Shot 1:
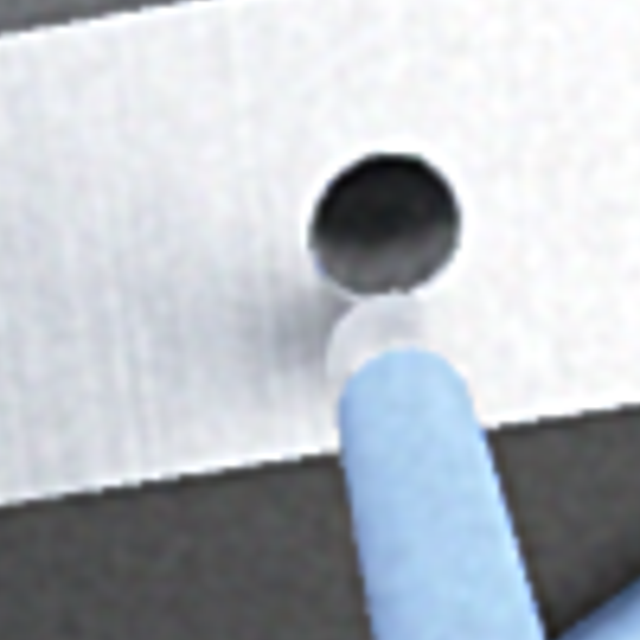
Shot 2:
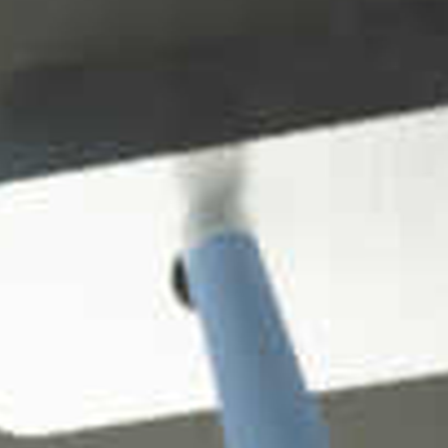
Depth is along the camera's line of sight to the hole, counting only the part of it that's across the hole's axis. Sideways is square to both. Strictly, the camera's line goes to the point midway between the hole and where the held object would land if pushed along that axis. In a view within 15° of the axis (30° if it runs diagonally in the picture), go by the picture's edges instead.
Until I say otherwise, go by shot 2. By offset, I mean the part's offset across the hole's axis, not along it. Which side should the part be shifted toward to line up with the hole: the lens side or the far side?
the far side
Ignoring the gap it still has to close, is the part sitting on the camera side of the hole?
Yes
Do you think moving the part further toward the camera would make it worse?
Yes
